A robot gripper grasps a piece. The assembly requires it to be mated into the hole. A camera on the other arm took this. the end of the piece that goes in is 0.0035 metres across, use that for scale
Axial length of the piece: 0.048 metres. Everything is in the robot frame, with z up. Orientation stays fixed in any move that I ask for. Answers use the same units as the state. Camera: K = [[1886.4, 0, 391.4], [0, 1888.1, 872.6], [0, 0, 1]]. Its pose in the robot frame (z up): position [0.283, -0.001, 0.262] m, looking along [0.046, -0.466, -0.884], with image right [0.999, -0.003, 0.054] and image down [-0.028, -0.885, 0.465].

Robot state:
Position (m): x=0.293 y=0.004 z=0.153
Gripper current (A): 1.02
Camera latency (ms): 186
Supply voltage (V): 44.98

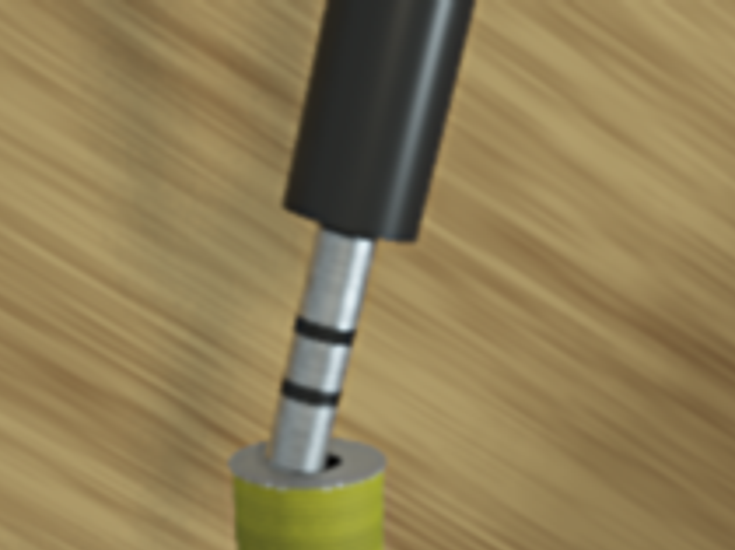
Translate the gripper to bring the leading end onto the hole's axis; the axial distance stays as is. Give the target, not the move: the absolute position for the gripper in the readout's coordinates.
x=0.294 y=0.004 z=0.150
